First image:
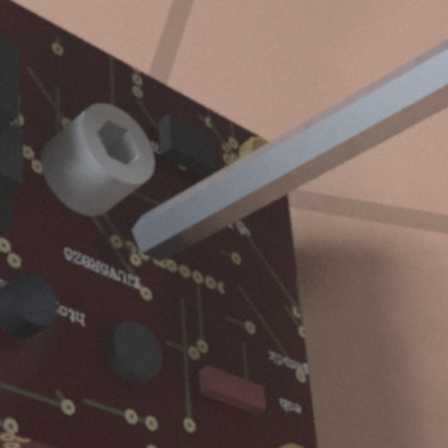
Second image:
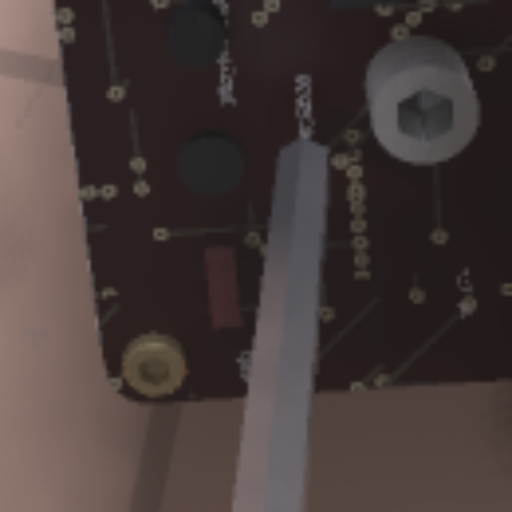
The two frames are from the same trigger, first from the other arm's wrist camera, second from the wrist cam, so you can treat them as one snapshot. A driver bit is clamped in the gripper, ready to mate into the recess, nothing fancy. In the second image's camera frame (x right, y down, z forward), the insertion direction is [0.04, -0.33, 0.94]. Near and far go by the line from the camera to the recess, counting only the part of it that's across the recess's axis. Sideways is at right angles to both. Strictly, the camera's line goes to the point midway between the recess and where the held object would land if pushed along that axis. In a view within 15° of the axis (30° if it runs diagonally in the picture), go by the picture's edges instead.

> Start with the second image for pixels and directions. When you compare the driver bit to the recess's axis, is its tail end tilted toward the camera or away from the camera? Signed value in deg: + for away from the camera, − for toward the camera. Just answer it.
0.6
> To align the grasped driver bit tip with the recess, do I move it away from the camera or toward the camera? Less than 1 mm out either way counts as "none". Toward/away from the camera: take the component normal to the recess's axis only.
toward
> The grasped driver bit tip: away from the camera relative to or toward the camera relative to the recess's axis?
away
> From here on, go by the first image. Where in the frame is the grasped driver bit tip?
(149,239)
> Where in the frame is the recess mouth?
(118,143)
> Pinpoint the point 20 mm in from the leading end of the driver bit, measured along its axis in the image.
(285,164)
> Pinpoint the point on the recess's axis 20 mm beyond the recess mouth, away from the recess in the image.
(243,43)
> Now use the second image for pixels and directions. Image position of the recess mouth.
(425,116)
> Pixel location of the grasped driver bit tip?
(305,160)
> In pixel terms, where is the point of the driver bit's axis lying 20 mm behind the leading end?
(293,278)
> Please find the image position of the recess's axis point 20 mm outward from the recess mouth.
(454,223)
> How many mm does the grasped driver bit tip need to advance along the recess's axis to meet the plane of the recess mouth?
0.4 mm
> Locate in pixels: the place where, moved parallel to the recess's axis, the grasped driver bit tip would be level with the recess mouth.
(304,158)
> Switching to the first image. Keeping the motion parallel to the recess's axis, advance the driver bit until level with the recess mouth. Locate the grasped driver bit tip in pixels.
(147,241)
